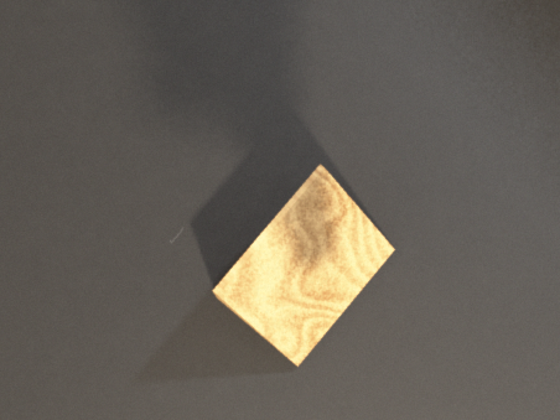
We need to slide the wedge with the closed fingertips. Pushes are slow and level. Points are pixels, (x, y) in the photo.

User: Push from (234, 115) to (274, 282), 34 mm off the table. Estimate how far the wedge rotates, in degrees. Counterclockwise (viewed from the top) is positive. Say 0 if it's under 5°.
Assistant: 28
